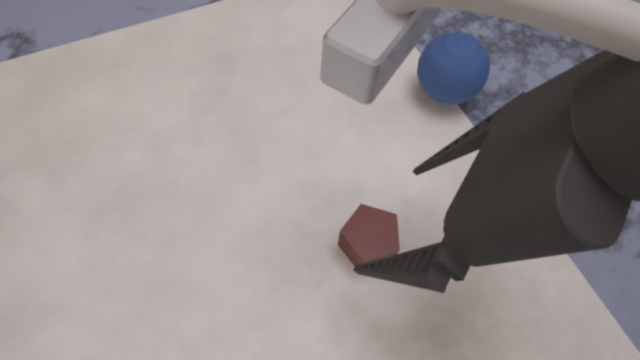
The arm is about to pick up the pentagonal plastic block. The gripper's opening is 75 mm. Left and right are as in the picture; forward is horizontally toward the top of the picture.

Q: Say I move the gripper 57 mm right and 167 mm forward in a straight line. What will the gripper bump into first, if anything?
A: The ball
